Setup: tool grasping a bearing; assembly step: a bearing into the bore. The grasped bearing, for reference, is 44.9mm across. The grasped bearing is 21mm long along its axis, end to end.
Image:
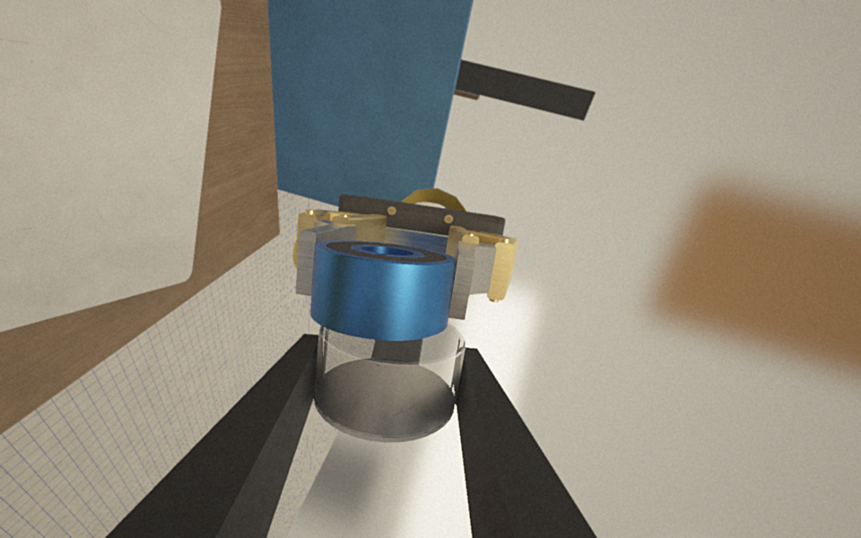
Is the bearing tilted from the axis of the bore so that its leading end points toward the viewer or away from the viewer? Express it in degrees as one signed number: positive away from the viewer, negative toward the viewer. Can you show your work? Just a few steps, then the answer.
If it were straight, the bearing would be seen about 71° from end-on
It's seen about 72° from end-on
Its tail end leans 72 - 71 = 1° away from the viewer, so its leading end points toward the viewer
Final answer: -1

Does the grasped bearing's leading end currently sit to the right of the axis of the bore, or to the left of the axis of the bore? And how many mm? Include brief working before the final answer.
Leading end at (381, 314), bore at (394, 330)
Gap along the axis ≈ 6.0 mm
Pushed straight in, it lands at (379, 331)
Its miss has a component of 15.4 px to the left
Scale that way ≈ 2.96 px/mm
Offset = 15.4 / 2.96 = 5.2 mm
Final answer: 5.2 mm left

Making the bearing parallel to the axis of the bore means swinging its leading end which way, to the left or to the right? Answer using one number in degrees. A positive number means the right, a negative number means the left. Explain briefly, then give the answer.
Leading end at (381, 314)
20 mm back along its center line: (387, 255)
If it were straight, that would be at (388, 255)
The difference has a component of 0.8 px to the left
At about 3.13 px/mm, that's 0.8 / 3.13 = 0.3 mm
Its tail end leans asin(0.3 / 20) = 1° that way, so its leading end points to the right
Final answer: -1
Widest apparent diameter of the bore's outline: 135 px
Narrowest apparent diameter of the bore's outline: 52 px
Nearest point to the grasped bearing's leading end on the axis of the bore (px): (396, 313)
